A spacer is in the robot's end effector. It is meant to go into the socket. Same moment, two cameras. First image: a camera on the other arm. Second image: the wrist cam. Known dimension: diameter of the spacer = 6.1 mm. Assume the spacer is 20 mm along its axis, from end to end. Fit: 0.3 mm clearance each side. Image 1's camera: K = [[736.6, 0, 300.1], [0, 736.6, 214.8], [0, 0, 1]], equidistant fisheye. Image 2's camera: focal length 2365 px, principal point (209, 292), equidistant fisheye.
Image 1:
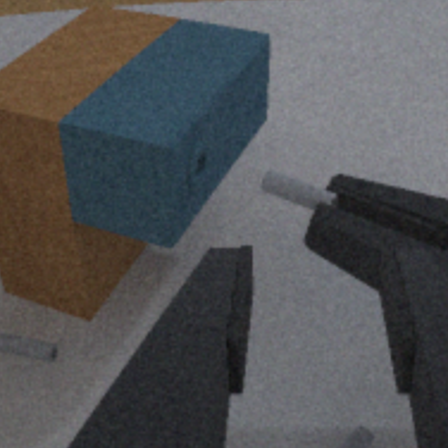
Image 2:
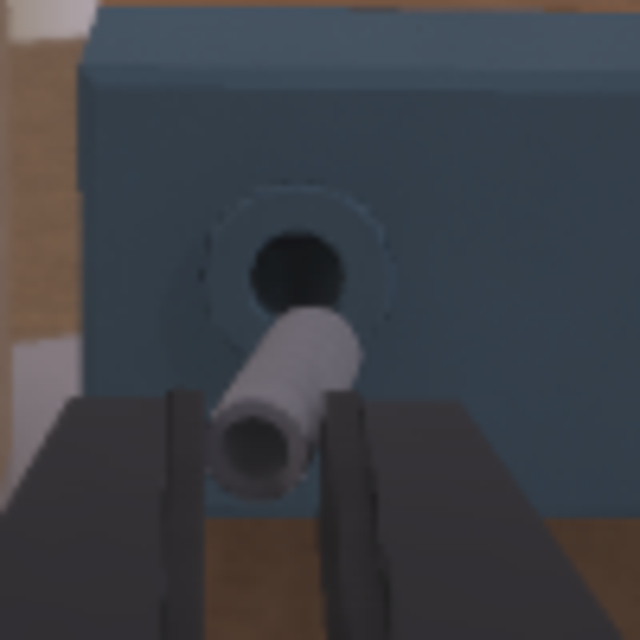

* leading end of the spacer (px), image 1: (267, 180)
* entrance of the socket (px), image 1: (201, 165)
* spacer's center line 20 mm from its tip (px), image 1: (333, 205)
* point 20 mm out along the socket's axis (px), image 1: (269, 181)
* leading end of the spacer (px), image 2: (312, 354)
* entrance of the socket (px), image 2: (297, 280)
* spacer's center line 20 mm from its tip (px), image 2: (255, 449)
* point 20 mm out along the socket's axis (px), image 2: (310, 358)
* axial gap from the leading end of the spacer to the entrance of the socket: 19 mm
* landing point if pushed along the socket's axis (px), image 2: (299, 279)
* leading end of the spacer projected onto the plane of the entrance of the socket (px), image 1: (201, 165)
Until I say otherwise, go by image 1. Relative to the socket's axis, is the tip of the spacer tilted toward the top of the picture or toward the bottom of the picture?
up
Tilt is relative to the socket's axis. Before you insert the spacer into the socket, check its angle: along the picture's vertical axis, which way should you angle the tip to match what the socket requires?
Down
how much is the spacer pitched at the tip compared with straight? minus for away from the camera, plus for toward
-10°
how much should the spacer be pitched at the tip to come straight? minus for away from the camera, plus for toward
+10°
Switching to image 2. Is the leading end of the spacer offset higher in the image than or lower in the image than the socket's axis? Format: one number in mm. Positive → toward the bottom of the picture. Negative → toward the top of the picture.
0
